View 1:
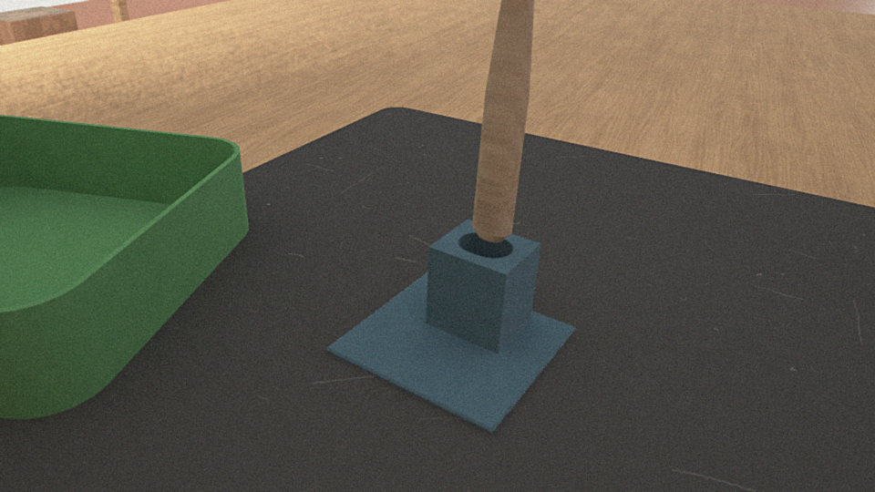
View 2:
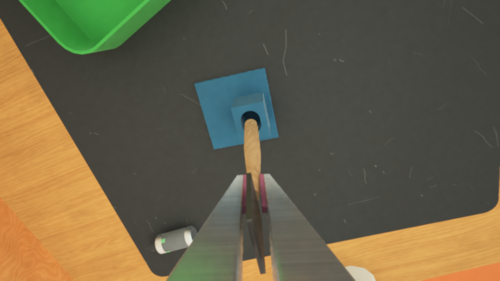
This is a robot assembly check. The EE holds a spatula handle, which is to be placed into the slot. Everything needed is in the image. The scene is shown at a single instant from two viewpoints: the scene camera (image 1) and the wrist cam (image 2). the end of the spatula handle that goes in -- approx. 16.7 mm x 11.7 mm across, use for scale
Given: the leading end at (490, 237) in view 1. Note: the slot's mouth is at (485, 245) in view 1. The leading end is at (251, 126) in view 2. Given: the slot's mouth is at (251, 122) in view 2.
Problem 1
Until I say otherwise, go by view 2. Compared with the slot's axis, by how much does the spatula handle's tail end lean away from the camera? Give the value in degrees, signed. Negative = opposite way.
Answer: -1.4
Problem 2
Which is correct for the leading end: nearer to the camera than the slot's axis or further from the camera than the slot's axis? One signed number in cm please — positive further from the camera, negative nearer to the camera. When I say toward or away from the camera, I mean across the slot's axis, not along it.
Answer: 0.2
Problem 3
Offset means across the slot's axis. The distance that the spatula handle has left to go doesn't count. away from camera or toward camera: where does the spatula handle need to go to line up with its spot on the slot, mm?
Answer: toward camera, 2 mm
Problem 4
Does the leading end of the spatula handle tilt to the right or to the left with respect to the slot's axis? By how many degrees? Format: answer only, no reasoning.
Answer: 2.8 degrees left
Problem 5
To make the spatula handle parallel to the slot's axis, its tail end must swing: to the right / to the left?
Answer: Left
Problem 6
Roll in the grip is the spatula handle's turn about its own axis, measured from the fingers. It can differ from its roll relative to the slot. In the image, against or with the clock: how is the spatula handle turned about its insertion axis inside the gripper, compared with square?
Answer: against the clock
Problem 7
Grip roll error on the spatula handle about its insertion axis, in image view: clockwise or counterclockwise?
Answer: counterclockwise
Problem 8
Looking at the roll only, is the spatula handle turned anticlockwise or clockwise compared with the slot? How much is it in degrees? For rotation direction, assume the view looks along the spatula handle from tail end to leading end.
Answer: 0.8 degrees clockwise
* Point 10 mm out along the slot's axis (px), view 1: (487, 223)
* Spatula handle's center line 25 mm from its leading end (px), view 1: (497, 179)
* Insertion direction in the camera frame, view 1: [-0.04, 0.87, 0.49]
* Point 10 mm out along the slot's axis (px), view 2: (250, 126)
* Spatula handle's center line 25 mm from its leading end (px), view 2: (251, 135)
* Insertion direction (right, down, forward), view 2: [0.04, -0.39, 0.92]
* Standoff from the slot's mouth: 0.4 cm
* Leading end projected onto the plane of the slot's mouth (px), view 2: (251, 124)
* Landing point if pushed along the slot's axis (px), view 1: (490, 246)
